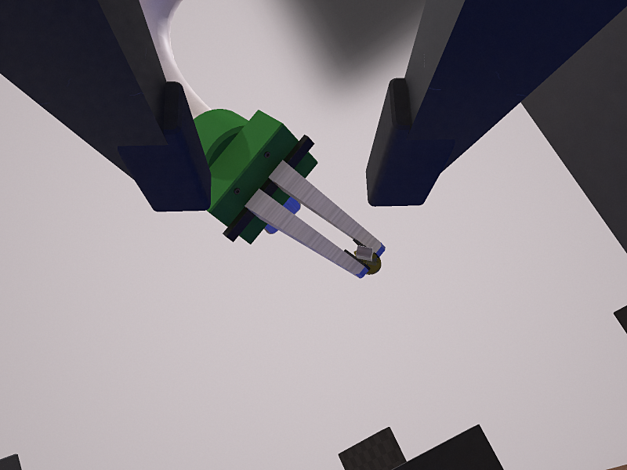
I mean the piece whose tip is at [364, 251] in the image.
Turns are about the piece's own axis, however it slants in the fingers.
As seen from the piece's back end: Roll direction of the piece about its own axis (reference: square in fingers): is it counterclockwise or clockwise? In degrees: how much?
Clockwise, 27°

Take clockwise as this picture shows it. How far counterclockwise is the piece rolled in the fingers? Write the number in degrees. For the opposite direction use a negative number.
27

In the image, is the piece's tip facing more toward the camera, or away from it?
Toward
